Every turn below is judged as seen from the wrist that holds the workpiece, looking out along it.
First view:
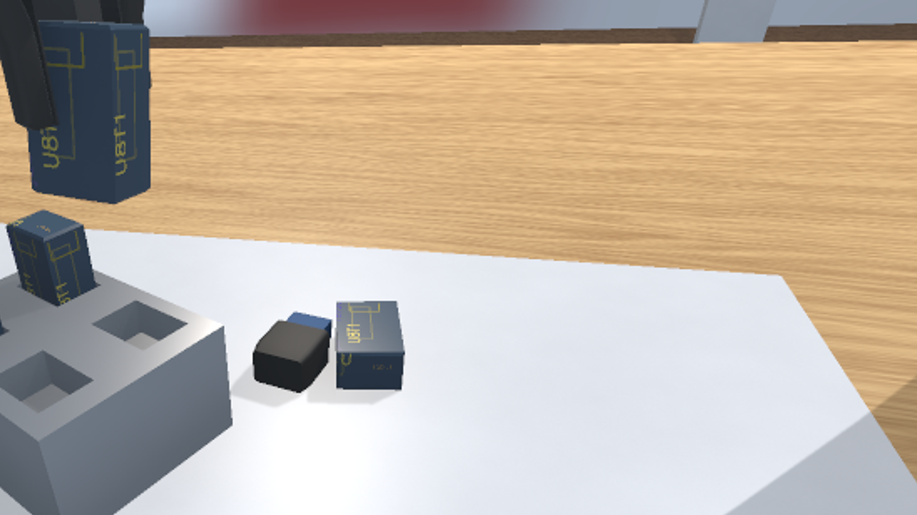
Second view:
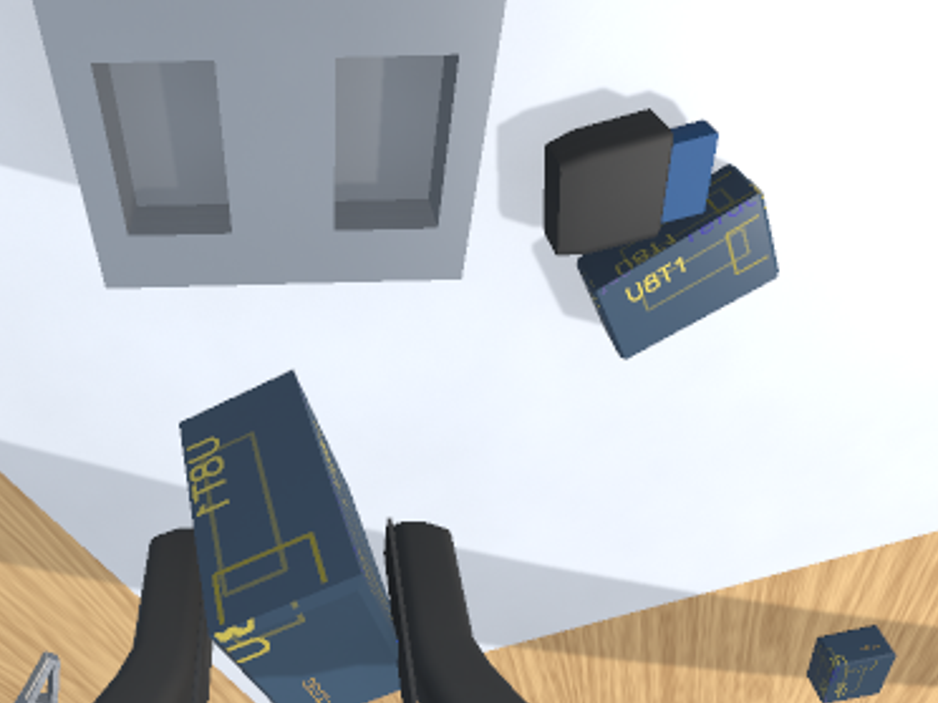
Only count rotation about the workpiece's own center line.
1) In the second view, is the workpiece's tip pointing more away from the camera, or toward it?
away
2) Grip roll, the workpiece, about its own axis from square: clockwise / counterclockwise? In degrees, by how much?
20.2 degrees counterclockwise
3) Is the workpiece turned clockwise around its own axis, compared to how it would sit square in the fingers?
no
